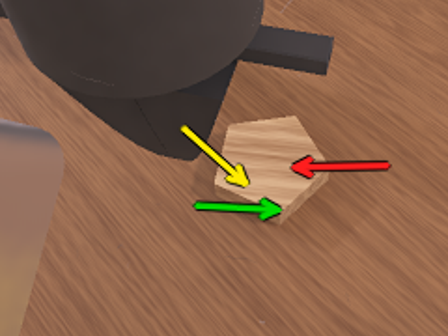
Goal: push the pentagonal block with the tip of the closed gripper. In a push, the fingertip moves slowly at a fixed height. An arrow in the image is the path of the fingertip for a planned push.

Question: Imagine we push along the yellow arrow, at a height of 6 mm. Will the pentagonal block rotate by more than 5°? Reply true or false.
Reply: true
